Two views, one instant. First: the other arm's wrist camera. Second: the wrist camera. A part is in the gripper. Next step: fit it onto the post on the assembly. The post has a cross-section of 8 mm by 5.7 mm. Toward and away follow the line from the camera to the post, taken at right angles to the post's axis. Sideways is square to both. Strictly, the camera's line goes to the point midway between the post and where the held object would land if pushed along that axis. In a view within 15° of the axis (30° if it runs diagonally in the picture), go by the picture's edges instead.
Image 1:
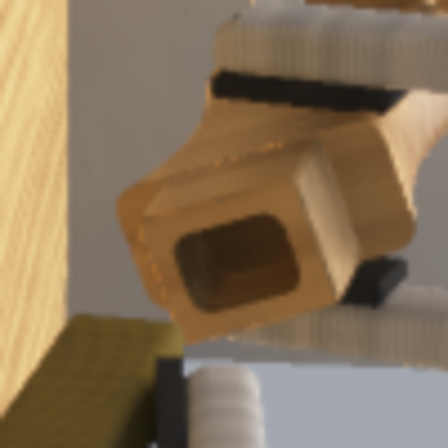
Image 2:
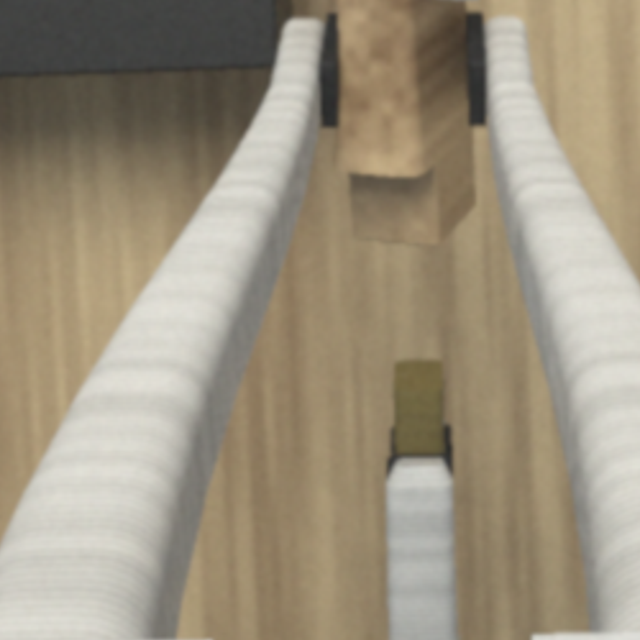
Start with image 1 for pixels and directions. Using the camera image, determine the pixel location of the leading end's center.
x=236, y=263
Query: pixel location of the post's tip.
x=124, y=358
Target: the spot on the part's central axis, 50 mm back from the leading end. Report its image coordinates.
x=357, y=61
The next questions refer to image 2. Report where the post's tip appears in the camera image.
x=418, y=375
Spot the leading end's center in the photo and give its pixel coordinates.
x=415, y=222
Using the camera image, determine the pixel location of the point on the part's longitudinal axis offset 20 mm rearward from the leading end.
x=406, y=47
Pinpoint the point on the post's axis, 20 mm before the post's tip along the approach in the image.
x=414, y=211
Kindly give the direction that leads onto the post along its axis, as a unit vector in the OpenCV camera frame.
[0.01, 0.97, 0.24]
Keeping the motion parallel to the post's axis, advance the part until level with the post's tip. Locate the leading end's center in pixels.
x=419, y=389
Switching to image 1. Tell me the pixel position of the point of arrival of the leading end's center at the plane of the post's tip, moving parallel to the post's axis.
x=178, y=365
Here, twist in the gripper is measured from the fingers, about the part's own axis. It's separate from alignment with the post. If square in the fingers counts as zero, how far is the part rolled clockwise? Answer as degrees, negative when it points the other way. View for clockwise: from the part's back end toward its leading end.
21
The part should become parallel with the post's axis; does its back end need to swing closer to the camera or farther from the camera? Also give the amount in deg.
farther, 2 degrees
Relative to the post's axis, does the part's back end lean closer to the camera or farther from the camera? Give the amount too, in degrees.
closer, 2 degrees
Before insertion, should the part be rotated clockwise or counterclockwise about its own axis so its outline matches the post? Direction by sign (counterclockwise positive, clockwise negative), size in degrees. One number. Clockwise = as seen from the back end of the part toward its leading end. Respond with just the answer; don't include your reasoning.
21
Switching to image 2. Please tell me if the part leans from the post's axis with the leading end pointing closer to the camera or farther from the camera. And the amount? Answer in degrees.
farther, 1 degree
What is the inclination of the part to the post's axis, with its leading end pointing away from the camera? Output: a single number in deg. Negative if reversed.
1
